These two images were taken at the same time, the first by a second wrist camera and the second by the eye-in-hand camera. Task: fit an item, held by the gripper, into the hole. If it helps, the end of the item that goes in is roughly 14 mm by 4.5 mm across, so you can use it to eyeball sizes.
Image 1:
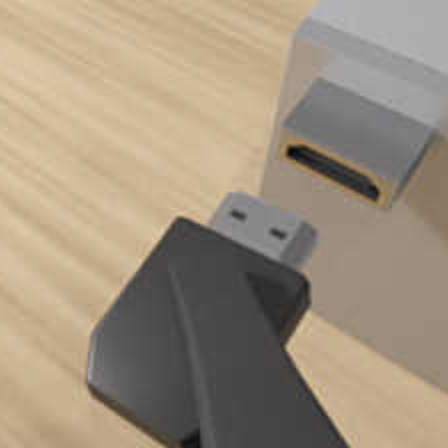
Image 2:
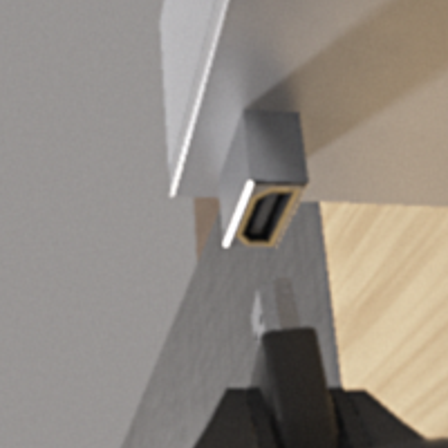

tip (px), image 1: [272, 212]
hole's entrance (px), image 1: [332, 169]
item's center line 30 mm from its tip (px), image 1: [165, 371]
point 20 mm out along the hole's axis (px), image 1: [267, 260]
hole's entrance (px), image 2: [264, 217]
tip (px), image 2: [269, 301]
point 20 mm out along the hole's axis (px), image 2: [278, 342]
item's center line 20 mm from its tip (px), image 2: [293, 431]
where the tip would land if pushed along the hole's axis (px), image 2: [261, 229]
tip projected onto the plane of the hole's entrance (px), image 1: [310, 160]
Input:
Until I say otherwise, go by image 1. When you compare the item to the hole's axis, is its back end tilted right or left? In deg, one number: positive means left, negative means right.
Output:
-2
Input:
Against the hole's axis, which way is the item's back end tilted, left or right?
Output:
right
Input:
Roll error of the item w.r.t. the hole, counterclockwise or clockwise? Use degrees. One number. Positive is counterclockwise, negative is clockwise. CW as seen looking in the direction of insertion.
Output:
+8
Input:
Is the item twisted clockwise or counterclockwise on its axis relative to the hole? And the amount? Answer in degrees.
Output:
counterclockwise, 8°
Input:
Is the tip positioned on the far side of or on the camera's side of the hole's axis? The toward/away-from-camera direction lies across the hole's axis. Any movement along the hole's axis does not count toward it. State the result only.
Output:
far side
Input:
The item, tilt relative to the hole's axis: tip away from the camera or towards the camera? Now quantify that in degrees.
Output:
towards, 4°
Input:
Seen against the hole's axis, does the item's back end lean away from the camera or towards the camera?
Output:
away
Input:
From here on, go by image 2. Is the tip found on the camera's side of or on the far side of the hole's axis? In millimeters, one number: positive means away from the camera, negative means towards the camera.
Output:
+3.3
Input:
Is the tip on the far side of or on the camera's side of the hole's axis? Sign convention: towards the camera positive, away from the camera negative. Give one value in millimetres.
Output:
-3.3
